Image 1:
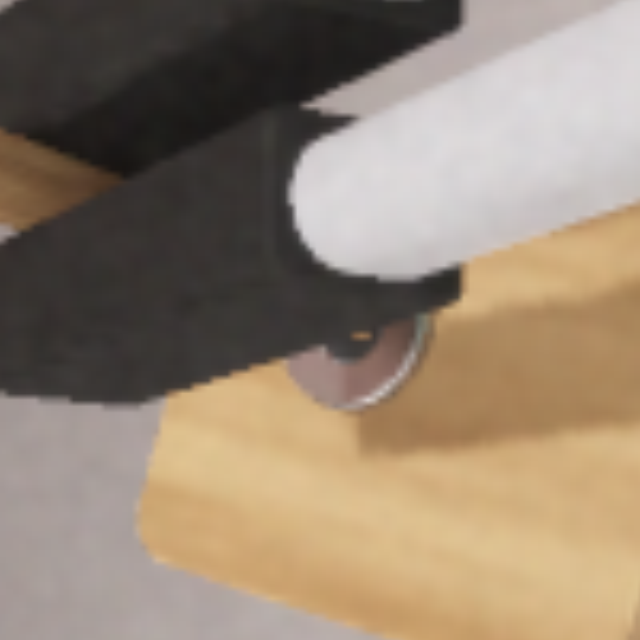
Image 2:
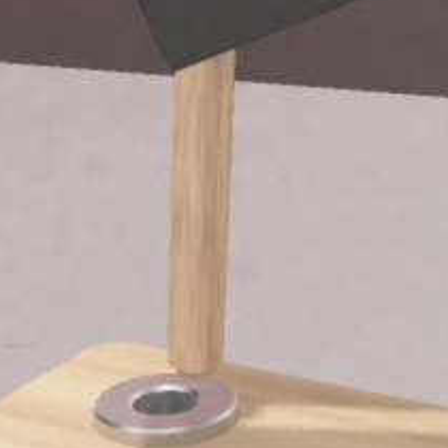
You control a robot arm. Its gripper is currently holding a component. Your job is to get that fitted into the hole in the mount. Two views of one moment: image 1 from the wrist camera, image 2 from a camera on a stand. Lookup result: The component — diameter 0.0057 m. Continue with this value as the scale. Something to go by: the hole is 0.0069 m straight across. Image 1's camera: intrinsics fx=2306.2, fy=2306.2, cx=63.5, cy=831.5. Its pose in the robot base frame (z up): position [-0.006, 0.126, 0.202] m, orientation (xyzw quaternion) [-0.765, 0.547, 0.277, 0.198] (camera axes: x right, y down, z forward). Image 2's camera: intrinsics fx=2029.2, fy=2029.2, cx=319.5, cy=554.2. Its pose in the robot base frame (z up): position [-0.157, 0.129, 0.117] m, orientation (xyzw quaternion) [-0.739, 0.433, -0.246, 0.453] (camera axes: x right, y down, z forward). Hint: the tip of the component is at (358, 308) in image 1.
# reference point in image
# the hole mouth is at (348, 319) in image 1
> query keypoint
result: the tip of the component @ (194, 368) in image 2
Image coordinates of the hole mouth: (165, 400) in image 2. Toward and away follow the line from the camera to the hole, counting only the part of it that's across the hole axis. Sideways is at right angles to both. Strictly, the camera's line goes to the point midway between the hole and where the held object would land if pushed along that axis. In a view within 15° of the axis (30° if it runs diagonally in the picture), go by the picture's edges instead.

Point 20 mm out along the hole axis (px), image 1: (210, 276)
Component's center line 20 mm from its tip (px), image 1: (239, 264)
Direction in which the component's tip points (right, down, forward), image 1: [0.56, -0.02, 0.83]
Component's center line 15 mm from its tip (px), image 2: (199, 230)
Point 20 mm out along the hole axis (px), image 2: (152, 214)
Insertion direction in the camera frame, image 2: [0.03, 0.88, 0.47]
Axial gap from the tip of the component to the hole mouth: 3.7 mm
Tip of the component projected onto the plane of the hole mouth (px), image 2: (196, 402)
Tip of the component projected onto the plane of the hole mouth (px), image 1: (382, 315)
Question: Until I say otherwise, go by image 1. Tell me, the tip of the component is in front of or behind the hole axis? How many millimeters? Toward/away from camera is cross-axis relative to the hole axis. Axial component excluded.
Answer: 3.2 mm in front
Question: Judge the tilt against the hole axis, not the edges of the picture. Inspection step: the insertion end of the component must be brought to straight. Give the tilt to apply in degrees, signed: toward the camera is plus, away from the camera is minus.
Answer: 6°
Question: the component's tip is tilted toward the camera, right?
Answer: no
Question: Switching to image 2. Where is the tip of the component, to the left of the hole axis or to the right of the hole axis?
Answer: Right
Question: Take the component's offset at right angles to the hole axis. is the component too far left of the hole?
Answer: no
